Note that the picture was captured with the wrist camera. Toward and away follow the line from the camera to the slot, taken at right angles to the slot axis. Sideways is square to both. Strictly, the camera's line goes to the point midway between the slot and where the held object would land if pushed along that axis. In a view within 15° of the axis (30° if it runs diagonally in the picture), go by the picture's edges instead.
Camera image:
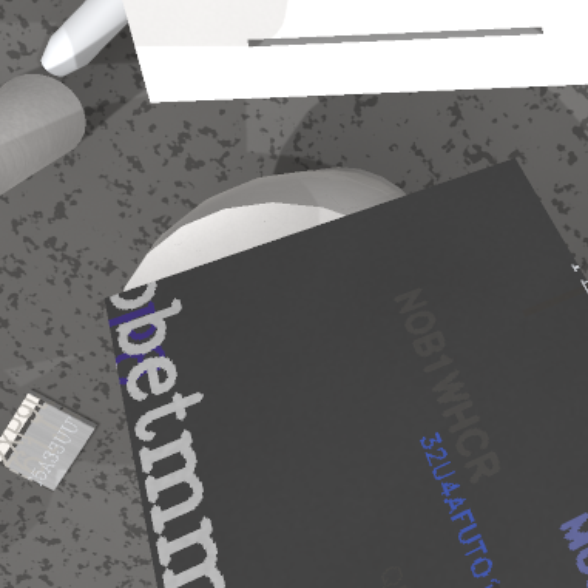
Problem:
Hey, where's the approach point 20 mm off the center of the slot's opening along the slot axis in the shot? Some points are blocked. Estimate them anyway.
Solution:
(375, 89)
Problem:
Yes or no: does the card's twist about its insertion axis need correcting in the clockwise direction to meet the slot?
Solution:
No
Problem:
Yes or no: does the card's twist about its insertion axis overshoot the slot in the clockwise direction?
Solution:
Yes
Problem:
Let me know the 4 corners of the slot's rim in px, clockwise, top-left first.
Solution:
(251, 39), (537, 26), (538, 34), (253, 46)
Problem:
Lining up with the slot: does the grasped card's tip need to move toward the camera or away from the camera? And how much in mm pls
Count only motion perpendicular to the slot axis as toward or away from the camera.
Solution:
away, 0.1 mm
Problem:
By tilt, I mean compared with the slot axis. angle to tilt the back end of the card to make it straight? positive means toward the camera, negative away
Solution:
+8°
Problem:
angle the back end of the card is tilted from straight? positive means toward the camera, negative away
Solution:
-8°
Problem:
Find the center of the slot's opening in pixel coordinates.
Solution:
(394, 36)
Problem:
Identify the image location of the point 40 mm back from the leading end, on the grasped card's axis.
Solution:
(442, 519)
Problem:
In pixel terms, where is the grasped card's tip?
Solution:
(326, 223)
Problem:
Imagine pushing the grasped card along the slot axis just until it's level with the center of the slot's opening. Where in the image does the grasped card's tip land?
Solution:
(395, 36)
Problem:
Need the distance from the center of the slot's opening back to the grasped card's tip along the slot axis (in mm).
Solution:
55.7 mm
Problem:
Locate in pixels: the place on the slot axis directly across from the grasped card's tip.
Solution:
(325, 223)
